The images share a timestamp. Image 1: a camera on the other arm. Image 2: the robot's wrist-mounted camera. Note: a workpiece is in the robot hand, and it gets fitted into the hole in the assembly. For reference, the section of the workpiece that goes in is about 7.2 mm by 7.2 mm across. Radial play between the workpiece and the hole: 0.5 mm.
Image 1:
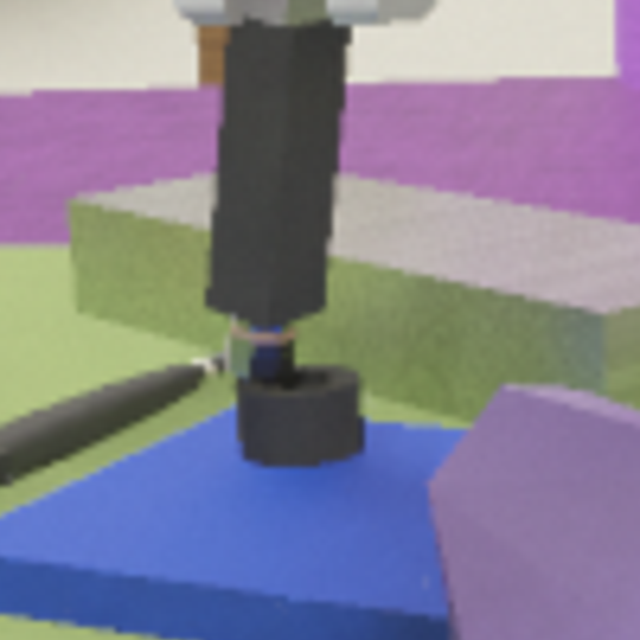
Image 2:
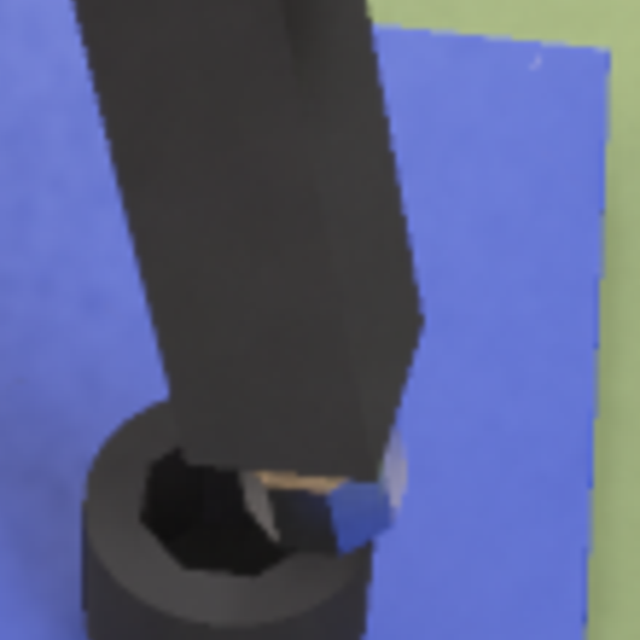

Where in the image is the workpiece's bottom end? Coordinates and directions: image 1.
(259, 369)
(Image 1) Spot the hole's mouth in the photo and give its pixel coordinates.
(297, 379)
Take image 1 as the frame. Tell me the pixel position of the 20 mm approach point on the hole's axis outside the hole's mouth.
(286, 202)
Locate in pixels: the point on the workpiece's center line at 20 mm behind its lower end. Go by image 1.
(274, 200)
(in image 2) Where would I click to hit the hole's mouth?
(229, 502)
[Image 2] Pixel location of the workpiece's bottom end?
(329, 497)
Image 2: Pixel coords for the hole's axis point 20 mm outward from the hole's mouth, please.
(243, 216)
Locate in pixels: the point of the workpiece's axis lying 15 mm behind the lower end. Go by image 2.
(281, 272)
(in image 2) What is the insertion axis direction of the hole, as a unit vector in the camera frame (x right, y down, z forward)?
[-0.01, 0.77, 0.64]
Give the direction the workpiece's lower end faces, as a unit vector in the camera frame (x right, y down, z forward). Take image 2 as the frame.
[0.18, 0.80, 0.58]
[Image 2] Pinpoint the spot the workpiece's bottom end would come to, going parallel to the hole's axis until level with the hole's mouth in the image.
(328, 508)
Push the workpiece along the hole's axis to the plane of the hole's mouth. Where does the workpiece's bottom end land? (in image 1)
(260, 377)
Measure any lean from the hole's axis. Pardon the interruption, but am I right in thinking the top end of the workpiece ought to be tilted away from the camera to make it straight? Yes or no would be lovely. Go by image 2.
No
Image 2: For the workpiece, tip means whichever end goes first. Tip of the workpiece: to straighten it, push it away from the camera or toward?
Away
